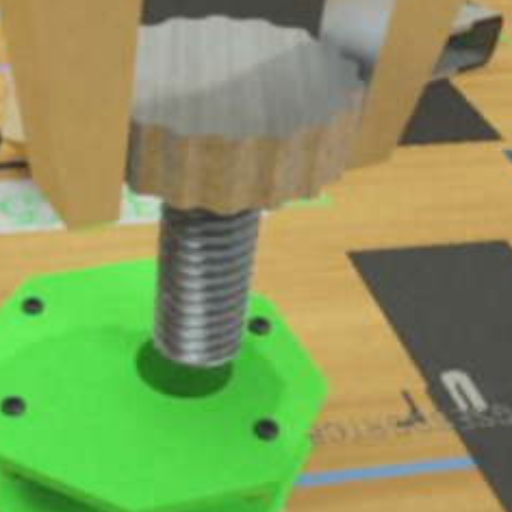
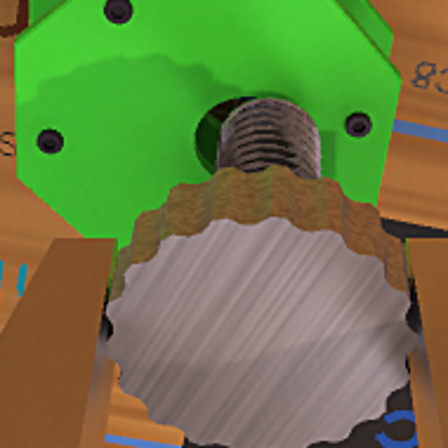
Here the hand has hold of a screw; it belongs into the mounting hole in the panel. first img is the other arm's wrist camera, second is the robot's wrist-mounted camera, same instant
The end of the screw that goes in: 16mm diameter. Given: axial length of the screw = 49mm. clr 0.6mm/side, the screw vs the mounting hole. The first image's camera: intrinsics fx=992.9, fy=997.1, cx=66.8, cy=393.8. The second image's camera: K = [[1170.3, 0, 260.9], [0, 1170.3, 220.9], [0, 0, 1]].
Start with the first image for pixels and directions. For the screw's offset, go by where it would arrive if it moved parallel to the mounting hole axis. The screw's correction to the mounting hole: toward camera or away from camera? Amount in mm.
Toward camera, 4 mm.
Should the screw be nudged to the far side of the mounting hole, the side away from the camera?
No
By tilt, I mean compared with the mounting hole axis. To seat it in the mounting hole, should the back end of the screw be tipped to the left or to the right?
right
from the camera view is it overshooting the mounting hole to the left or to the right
to the right
